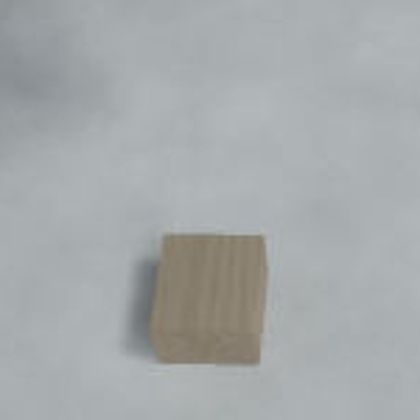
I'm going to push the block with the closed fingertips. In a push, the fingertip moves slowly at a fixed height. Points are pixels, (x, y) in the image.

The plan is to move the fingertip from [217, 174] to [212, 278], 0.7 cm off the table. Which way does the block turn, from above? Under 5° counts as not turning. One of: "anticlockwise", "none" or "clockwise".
none
